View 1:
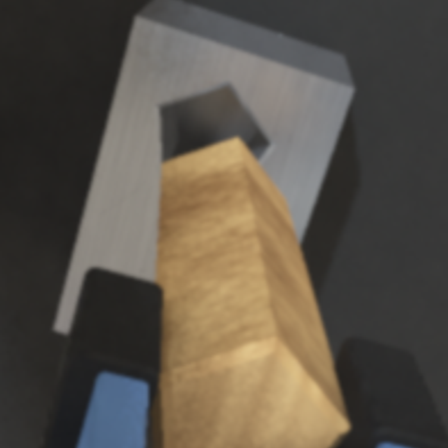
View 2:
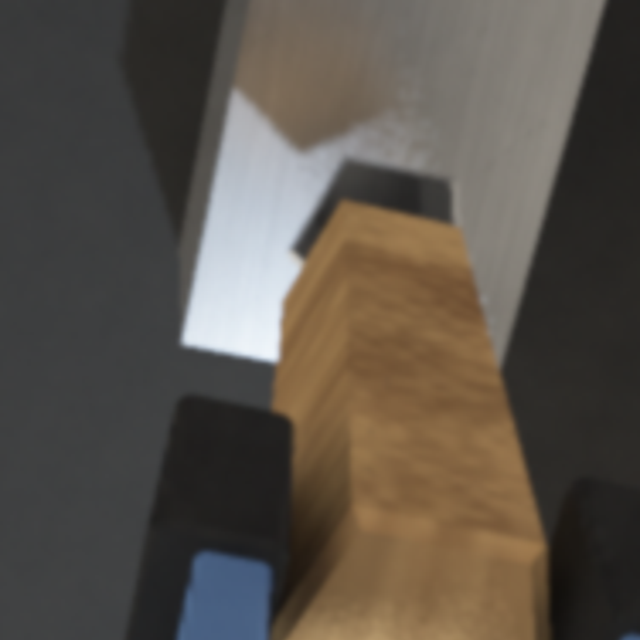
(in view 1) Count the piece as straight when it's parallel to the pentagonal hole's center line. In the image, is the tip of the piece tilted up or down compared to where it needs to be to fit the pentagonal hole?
up
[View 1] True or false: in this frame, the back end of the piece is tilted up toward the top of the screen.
False
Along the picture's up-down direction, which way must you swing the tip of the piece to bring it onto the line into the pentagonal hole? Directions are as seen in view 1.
Downward
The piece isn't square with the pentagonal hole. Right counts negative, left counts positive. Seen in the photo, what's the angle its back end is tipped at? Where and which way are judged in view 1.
-5°
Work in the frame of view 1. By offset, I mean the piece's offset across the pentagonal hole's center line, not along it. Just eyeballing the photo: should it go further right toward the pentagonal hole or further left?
It should go further left.
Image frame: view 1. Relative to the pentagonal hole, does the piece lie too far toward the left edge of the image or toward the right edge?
It lies too far toward the right edge.
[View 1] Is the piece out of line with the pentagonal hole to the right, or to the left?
right
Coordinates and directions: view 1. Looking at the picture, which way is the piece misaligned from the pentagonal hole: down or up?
Down
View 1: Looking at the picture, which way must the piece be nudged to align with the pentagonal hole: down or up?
Up
